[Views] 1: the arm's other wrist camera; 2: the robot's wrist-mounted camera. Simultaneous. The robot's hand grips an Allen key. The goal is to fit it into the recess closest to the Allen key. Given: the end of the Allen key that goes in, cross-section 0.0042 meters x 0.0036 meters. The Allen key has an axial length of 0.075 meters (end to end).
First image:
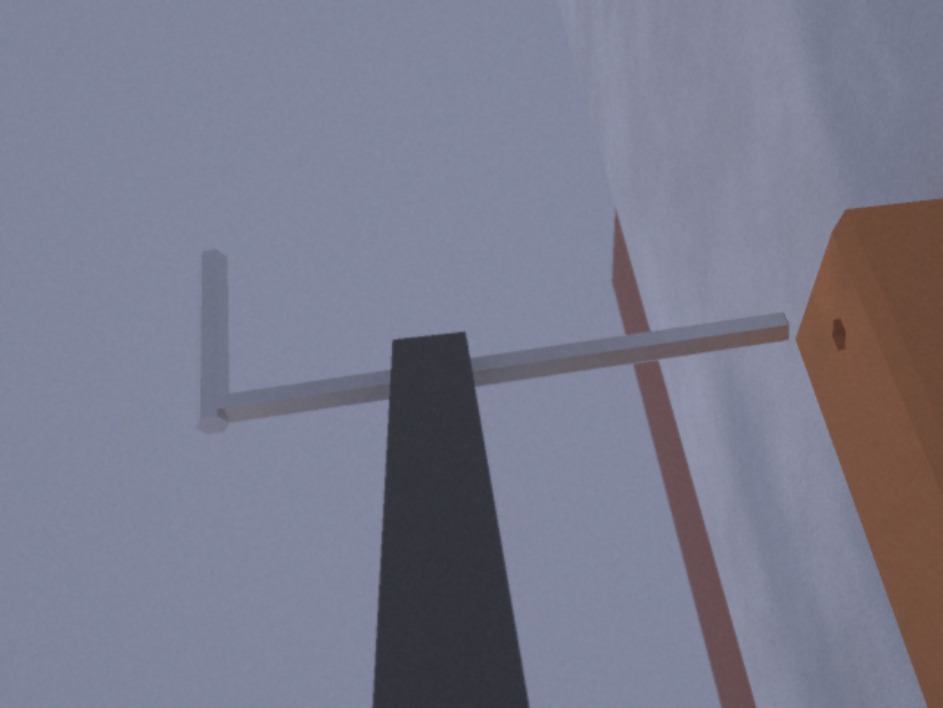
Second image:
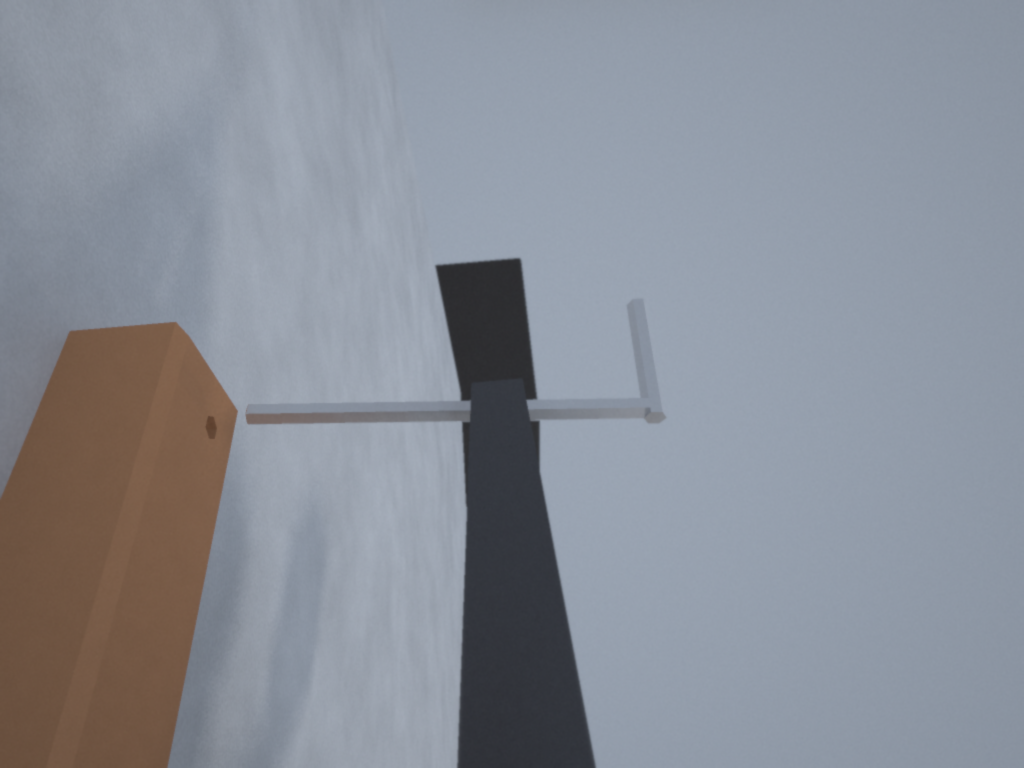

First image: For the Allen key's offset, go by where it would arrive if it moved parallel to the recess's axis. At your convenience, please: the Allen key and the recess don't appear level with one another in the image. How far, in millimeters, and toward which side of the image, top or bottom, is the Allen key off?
Toward the top, 2 mm
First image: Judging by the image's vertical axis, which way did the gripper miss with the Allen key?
Up
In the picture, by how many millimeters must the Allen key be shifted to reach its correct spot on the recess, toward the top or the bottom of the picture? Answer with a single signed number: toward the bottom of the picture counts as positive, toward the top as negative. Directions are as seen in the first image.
+2 mm
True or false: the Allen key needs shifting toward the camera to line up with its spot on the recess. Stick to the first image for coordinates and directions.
True
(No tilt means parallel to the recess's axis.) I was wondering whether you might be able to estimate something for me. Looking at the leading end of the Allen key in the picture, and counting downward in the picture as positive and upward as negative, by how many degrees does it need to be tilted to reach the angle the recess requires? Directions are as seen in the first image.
+2°
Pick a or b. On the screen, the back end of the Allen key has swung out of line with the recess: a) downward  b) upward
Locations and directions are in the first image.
a
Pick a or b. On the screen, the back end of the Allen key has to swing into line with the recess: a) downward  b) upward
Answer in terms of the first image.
b
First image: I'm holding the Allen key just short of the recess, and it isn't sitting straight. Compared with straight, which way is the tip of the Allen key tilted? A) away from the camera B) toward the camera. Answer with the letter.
A
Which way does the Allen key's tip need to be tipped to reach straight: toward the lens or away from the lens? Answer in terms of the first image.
Toward the lens, by 4°.
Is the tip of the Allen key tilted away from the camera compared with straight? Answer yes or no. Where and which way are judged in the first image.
yes
